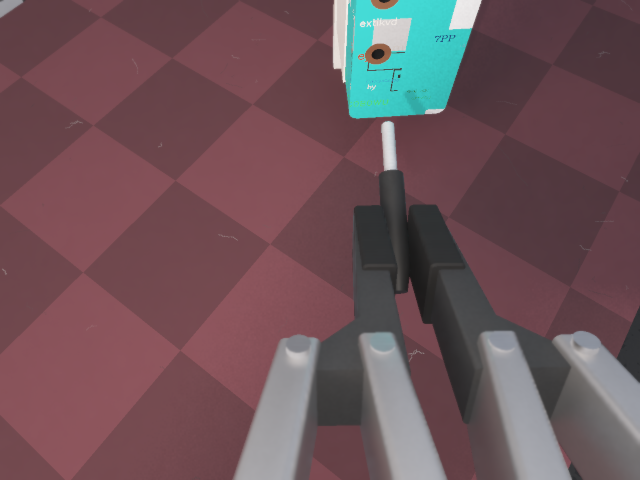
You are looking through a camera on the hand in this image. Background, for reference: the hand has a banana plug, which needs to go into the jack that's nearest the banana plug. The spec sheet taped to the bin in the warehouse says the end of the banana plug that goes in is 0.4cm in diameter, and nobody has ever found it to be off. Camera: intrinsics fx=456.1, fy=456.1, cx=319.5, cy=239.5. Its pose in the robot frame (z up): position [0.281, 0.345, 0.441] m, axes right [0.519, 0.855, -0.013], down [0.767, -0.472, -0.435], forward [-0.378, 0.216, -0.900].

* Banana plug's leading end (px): (387, 123)
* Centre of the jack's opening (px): (378, 54)
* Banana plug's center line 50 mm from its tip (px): (397, 278)
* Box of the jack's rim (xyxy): [371, 48, 384, 59]
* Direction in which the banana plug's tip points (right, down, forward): [-0.01, -0.95, 0.32]
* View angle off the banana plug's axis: 58°
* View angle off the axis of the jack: 43°
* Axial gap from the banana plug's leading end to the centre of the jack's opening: 28 mm
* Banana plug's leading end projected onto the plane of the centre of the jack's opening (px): (376, 59)
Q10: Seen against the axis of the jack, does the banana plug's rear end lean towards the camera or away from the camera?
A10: Away
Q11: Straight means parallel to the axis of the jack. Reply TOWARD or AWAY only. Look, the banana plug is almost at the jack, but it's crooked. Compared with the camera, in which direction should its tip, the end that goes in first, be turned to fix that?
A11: AWAY
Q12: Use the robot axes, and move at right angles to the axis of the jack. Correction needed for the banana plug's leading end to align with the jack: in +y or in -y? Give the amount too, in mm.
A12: 0 mm
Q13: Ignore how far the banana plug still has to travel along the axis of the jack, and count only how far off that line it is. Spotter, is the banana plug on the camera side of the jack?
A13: No
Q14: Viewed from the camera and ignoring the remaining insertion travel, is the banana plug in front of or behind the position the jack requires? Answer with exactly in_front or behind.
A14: behind
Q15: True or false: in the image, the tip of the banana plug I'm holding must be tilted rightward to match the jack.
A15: False
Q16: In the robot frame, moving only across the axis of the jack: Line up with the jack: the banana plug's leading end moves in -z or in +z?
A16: +z
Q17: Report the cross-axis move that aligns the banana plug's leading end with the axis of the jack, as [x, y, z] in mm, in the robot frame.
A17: [0.1, 0.2, 2.3]
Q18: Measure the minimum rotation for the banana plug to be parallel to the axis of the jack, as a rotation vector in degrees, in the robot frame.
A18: [-3, -7, 3]
